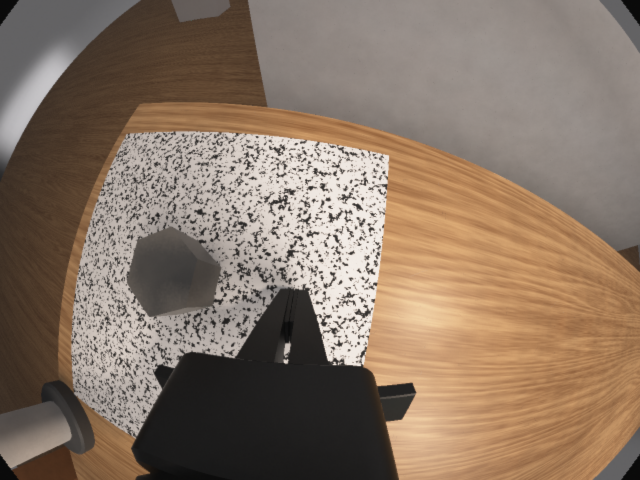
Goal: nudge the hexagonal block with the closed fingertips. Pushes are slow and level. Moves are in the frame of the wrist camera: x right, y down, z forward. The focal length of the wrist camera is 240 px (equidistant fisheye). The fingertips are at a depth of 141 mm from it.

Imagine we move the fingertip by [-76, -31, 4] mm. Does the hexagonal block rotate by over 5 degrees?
Yes

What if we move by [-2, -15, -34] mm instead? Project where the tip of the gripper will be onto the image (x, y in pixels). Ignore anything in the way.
[280, 285]

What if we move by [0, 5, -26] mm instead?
[289, 320]

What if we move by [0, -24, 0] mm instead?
[293, 259]
